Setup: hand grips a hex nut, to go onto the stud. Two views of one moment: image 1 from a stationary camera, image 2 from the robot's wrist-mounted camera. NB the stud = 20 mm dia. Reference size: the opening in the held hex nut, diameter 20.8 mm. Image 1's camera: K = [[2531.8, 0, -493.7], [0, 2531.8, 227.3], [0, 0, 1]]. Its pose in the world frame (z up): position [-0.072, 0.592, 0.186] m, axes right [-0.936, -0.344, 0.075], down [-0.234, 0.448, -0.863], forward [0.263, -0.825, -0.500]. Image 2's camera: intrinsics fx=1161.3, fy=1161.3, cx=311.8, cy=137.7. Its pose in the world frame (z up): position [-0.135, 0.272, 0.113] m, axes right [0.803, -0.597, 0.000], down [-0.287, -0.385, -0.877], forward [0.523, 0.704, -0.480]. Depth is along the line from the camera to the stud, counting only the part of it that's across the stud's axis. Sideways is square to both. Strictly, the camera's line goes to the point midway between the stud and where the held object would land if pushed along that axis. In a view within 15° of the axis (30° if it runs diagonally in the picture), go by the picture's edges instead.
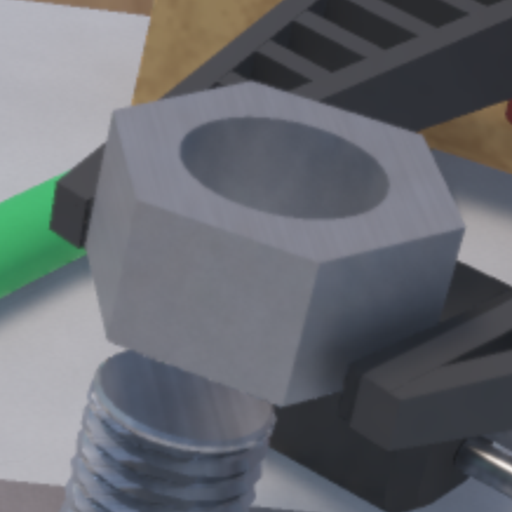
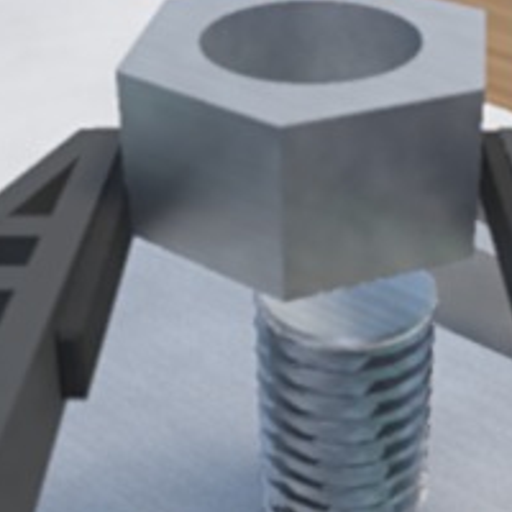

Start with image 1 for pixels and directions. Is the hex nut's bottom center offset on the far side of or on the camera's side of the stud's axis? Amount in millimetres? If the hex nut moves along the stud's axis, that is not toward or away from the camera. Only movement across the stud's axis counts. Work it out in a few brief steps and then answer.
Image 1: bottom at (249, 307), stud at (184, 392)
Image 2: bottom at (311, 197), stud at (346, 284)
Let g be the gap along the axis, d the offset away from image 1's camera, and s the offset to the right in image 1
s ≈ 4.3 mm
In image 1 it looks 10.3 mm out along the axis: 0.86 g + 0.52 d = 10.3
In image 2 it looks 8.5 mm out along the axis: 0.81 g - 0.46 d - 0.36 s = 8.5
Solving: g = 12.2 mm, d = -0.4 mm
Final answer: camera's side, 0.4 mm

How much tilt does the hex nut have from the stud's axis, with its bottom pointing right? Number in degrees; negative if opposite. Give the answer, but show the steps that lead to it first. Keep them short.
Bottom at (249, 307)
10 mm back along its center line: (269, 225)
If it were straight, that would be at (270, 224)
The difference has a component of 1.5 px left
At about 10.16 px/mm, that's 1.5 / 10.16 = 0.1 mm
Its upper end leans asin(0.1 / 10) = 1° that way, so its bottom points right
Final answer: +1

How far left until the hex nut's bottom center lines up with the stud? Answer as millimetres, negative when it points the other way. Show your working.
Bottom at (249, 307), stud at (184, 392)
Gap along the axis ≈ 12.2 mm
Pushed straight on, it lands at (224, 403)
Its miss has a component of 41.5 px right
Scale that way ≈ 9.69 px/mm
Offset = 41.5 / 9.69 = 4.3 mm
Final answer: +4.3

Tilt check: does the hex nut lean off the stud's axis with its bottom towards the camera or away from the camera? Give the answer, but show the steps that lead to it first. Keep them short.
If it were straight, the hex nut would be seen about 61° from end-on
It's seen about 59° from end-on
Its upper end leans 61 - 59 = 2° towards the camera, so its bottom points away from the camera
Final answer: away
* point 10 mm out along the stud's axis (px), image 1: (204, 313)
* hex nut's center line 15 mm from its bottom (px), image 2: (310, 58)
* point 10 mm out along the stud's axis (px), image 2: (347, 204)
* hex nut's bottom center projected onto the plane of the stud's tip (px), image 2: (311, 297)

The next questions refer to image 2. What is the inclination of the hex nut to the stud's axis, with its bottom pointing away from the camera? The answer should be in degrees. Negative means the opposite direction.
-2

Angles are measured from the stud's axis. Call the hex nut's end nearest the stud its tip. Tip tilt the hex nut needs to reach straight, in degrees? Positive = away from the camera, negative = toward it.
+2°

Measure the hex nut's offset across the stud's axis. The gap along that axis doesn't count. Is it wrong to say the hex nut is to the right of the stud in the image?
Yes

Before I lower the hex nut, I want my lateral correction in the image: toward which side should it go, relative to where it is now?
The right.
